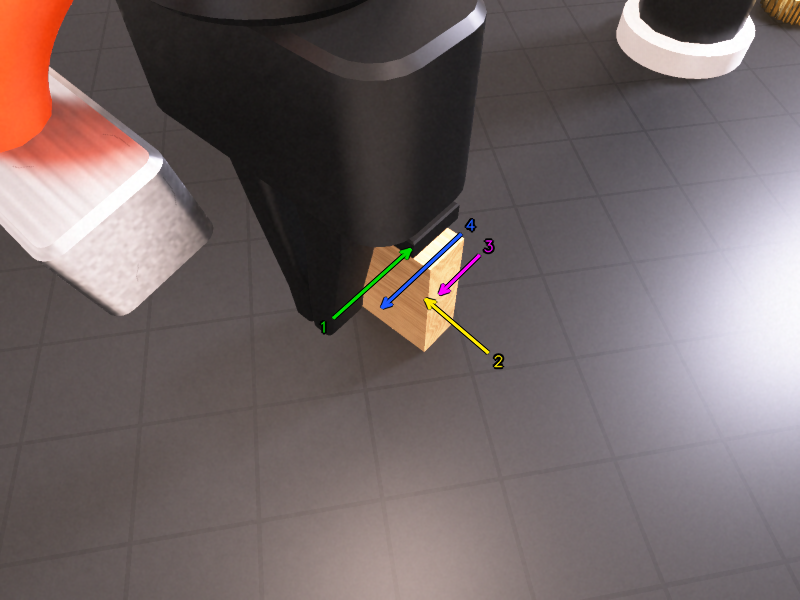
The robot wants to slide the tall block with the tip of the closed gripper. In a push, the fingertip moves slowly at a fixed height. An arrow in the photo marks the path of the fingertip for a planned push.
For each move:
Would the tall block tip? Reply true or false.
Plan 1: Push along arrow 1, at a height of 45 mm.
true
